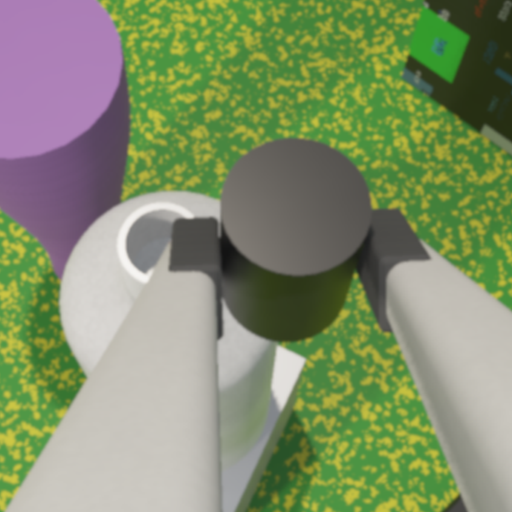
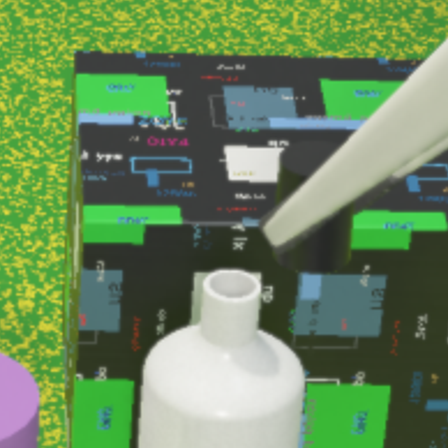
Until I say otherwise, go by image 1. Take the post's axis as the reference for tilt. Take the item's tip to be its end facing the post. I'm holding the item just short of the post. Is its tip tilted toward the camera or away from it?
Toward the camera.
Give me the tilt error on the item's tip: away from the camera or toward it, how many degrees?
Toward the camera, 3°
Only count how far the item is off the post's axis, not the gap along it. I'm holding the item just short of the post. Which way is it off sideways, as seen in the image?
Right.
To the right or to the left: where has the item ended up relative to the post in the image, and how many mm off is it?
To the right, 15 mm
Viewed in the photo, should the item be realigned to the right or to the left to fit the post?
Left
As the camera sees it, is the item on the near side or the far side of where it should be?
the near side
